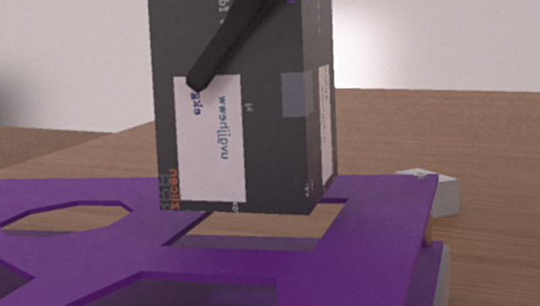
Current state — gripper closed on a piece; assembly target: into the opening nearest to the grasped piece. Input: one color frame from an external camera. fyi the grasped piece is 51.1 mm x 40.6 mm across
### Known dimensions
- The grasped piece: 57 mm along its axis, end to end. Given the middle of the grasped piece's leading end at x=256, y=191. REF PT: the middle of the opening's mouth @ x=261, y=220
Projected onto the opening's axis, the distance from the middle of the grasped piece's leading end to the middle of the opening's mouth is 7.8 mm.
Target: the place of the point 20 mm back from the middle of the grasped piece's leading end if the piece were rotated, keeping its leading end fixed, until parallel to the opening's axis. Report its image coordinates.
x=249, y=124

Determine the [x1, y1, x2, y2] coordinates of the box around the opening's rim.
[159, 197, 349, 251]

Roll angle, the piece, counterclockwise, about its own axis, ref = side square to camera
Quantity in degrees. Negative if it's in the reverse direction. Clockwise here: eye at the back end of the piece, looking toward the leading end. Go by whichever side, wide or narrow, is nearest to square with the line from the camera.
-15

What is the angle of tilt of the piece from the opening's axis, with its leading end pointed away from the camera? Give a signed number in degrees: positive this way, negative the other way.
-1

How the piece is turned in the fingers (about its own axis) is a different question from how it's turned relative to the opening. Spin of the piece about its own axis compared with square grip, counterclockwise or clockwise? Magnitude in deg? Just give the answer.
0°

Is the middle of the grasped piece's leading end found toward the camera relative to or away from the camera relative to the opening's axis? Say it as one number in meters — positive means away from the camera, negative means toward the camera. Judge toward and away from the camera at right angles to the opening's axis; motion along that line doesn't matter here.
0.0036

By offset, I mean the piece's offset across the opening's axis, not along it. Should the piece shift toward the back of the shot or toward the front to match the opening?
Toward the front

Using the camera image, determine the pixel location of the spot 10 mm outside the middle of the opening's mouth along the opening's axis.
x=258, y=186

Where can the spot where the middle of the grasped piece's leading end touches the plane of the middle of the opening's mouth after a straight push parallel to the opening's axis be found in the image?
x=258, y=217

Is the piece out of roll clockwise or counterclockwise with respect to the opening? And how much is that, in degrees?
3° counterclockwise

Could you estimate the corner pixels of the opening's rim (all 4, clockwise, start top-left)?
x=159, y=246, x=225, y=197, x=349, y=197, x=311, y=251

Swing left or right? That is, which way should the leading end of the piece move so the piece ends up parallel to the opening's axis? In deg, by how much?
3° right

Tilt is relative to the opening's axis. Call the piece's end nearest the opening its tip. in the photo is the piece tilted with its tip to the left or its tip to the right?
left
